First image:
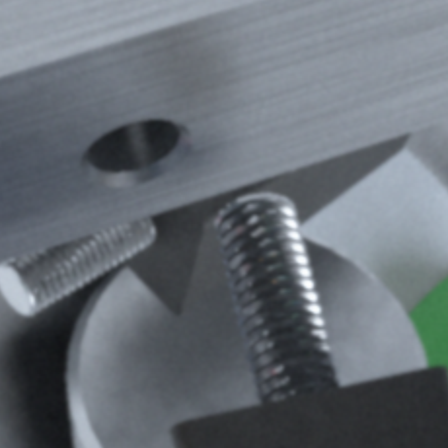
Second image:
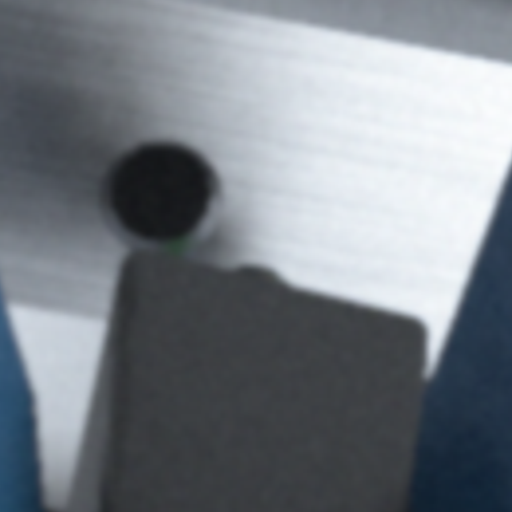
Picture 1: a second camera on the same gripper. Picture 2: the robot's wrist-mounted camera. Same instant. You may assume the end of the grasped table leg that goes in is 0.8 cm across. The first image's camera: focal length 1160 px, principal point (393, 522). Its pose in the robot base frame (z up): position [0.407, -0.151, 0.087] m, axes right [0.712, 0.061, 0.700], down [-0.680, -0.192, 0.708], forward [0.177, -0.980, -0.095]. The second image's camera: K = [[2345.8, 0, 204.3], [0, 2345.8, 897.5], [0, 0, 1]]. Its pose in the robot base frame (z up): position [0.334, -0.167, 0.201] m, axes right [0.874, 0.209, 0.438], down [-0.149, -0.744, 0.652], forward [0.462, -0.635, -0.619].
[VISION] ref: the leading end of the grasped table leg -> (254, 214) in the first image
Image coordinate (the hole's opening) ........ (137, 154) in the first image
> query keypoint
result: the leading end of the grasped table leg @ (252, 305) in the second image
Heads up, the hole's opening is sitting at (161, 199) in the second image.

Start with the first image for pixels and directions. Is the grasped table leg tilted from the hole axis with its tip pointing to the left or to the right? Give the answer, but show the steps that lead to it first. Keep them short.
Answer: Tip at (254, 214)
20 mm back along its center line: (303, 407)
If it were straight, that would be at (327, 403)
The difference has a component of 24.1 px to the left
At about 10.82 px/mm, that's 24.1 / 10.82 = 2.2 mm
Its back end leans asin(2.2 / 20) = 6° that way, so its tip points to the right
So: right
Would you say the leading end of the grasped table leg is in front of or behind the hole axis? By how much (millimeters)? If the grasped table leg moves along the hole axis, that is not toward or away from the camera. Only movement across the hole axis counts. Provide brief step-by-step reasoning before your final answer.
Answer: The first image: tip at (254, 214), hole at (137, 154)
The second image: tip at (252, 305), hole at (161, 199)
Let g be the gap along the axis, d the offset away from the first image's camera, and s the offset to the right in the first image
s ≈ 8.2 mm
In the first image it looks 8.5 mm out along the axis: 0.87 g + 0.49 d - 0.02 s = 8.5
In the second image it looks 9.3 mm out along the axis: 0.42 g + 0.89 d + 0.19 s = 9.3
Solving: g = 6.9 mm, d = 5.4 mm
So: behind, 5.4 mm
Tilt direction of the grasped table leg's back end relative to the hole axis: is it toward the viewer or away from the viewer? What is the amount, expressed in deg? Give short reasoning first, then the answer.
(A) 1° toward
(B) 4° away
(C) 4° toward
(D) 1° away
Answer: If it were straight, the grasped table leg would be seen about 65° from end-on
It's seen about 61° from end-on
Its back end leans 65 - 61 = 4° toward the viewer, so its tip points away from the viewer
So: C
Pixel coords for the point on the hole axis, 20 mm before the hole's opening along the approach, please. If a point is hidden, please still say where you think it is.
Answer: (209, 349)
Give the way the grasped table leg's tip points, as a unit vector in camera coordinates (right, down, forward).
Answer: [-0.25, -0.94, 0.22]
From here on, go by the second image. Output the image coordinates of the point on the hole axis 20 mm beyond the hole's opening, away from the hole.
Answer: (171, 309)
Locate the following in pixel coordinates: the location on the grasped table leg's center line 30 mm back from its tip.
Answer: (239, 466)
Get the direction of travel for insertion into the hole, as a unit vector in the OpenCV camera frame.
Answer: [-0.05, -0.66, 0.75]
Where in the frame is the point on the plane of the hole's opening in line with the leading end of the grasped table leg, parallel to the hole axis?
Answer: (247, 268)
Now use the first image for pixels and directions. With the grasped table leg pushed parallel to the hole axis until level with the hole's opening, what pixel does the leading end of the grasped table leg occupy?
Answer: (230, 152)
